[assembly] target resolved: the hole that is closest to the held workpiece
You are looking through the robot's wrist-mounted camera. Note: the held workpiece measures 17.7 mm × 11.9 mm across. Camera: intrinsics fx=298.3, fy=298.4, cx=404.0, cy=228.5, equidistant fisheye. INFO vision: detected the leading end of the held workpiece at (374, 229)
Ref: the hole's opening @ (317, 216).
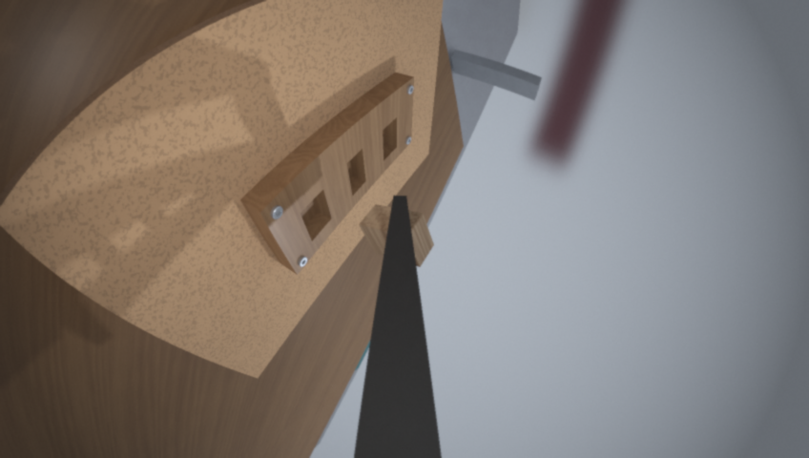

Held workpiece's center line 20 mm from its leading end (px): (414, 239)
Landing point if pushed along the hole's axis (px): (327, 205)
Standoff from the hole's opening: 26 mm
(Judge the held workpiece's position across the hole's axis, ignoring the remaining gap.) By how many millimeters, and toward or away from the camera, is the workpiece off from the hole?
4 mm away from the camera.
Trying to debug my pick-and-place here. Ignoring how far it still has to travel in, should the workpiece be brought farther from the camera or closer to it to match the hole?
Closer
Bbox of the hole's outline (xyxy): [300, 188, 331, 241]
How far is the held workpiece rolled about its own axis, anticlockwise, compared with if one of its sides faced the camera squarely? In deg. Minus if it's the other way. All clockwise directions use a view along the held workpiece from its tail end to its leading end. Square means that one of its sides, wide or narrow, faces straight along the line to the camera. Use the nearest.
-35
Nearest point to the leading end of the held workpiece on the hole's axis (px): (364, 241)
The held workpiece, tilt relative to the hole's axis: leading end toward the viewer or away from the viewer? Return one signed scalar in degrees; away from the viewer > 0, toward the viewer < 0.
20
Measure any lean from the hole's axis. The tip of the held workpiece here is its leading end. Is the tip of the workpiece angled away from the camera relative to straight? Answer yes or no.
yes
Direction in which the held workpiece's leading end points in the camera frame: [-0.81, -0.19, 0.56]
